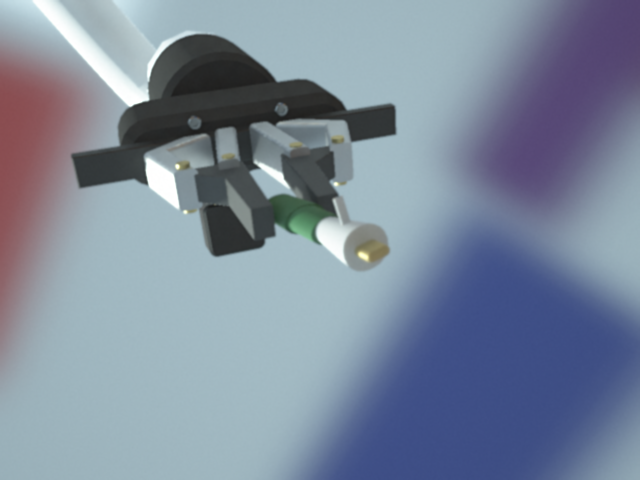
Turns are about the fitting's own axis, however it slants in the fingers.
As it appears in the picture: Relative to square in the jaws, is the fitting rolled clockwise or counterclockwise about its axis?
Counterclockwise
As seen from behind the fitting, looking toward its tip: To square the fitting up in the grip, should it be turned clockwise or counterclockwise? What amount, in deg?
Counterclockwise, 11.1 degrees
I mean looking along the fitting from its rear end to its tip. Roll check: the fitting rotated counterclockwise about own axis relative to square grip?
No
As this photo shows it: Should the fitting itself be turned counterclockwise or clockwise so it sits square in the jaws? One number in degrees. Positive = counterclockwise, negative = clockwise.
-11.1
